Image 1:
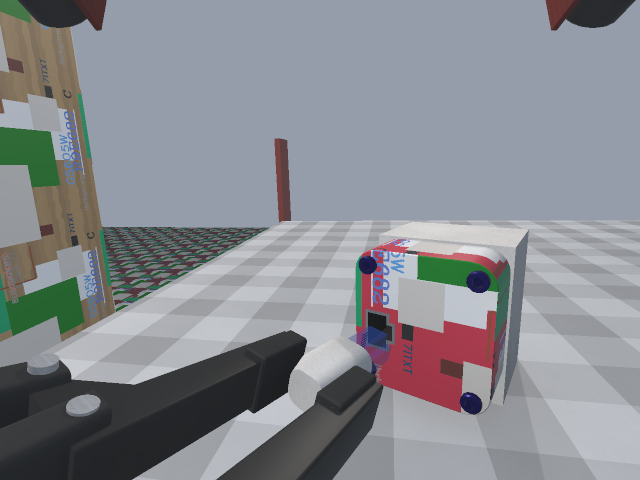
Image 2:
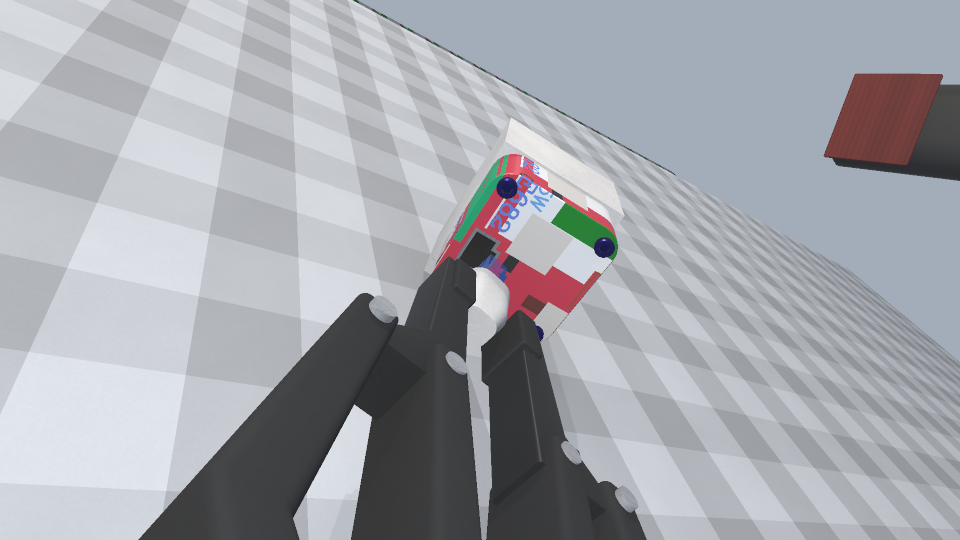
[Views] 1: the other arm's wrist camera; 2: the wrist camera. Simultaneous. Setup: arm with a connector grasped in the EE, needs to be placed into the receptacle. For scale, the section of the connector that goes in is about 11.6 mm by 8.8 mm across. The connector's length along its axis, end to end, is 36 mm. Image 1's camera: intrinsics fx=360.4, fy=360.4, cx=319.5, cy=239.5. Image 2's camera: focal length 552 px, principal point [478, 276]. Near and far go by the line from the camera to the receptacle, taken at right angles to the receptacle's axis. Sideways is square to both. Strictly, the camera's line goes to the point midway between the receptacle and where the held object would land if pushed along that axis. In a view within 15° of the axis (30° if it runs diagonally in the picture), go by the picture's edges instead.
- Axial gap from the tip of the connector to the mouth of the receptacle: 10 mm
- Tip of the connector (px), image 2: [486, 272]
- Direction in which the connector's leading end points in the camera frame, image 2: [0.11, -0.39, 0.91]
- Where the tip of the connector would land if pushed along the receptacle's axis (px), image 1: [389, 332]
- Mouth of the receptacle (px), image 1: [377, 330]
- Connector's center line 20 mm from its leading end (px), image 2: [479, 300]

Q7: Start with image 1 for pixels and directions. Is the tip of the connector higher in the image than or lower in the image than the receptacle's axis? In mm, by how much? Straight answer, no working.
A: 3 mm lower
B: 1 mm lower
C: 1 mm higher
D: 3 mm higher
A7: A
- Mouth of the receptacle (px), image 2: [476, 251]

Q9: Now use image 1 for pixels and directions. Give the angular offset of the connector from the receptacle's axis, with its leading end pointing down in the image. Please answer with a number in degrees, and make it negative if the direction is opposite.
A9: 5

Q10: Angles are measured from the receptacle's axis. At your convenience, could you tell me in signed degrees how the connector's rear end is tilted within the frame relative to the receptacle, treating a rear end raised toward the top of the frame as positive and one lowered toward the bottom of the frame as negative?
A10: +5°
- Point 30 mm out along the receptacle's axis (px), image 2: [465, 297]
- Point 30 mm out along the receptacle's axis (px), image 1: [330, 369]
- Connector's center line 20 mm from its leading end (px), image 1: [340, 368]

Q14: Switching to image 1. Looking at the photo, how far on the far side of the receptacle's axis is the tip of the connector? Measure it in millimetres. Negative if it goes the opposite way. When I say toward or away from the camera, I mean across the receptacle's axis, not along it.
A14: -3

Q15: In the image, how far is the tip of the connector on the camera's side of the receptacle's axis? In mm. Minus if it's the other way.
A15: 3
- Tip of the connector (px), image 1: [375, 345]

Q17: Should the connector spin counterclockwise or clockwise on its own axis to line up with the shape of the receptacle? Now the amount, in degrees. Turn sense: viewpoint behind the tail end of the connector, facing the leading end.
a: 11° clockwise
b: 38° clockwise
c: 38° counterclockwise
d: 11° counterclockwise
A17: d

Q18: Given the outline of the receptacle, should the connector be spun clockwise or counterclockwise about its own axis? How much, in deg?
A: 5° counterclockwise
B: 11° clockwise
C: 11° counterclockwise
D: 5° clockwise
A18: C
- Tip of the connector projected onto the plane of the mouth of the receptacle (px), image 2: [489, 258]
